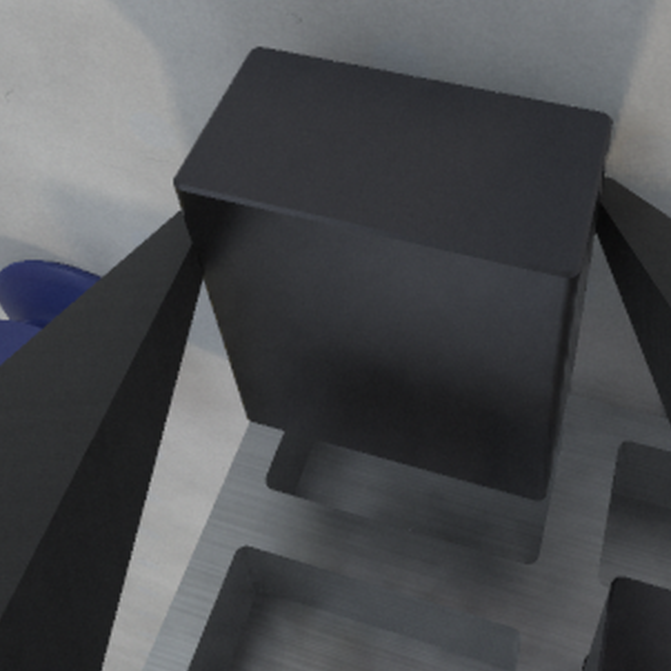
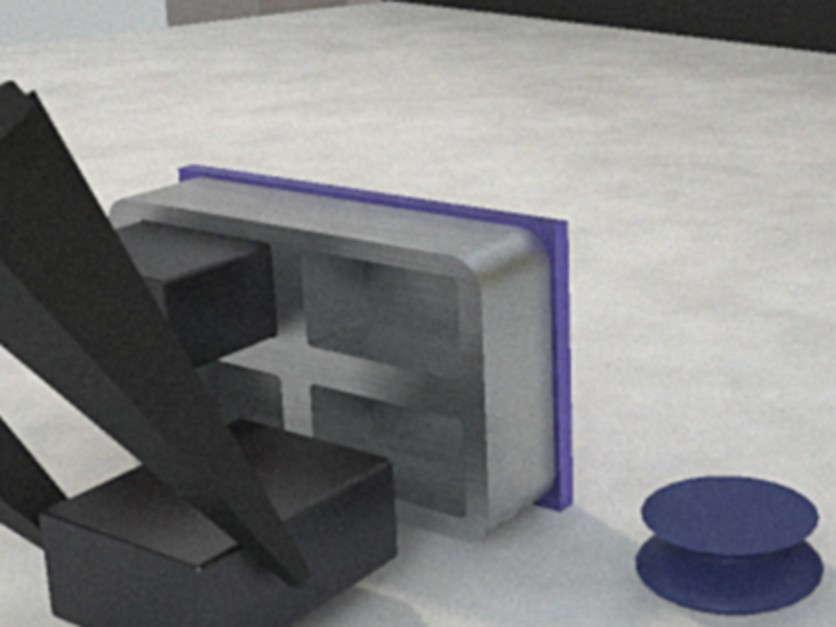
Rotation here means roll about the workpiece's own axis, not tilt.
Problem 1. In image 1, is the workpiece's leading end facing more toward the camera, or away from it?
away
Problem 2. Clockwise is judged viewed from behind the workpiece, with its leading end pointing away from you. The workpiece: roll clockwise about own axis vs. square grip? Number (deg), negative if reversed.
20
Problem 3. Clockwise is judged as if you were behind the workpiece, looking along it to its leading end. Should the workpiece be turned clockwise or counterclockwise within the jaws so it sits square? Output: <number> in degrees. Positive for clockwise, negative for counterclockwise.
-20
